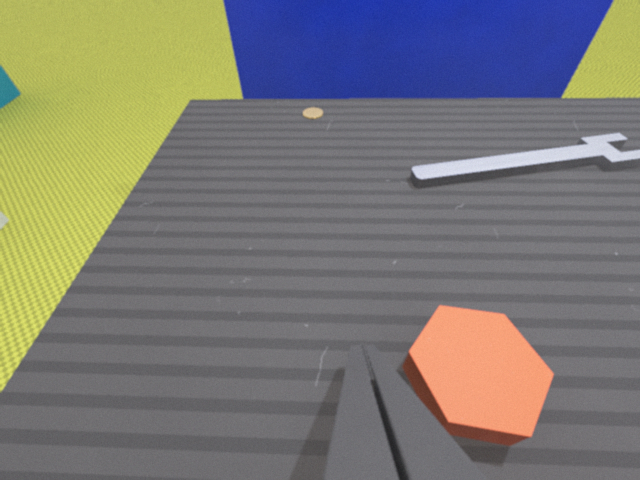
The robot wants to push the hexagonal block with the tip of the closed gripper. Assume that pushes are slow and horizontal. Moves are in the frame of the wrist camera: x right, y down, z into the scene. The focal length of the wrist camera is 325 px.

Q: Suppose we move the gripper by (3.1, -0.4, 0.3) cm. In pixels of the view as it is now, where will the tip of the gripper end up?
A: (428, 345)

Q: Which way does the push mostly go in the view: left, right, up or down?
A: right

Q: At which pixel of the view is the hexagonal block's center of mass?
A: (472, 370)

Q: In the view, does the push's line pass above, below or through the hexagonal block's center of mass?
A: Above it

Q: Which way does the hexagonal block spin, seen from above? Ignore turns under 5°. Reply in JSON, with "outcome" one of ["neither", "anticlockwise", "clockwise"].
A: {"outcome": "clockwise"}

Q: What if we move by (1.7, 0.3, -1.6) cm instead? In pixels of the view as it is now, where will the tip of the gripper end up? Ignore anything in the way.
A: (409, 379)

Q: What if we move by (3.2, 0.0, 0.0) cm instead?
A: (434, 356)

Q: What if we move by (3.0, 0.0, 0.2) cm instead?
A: (426, 355)
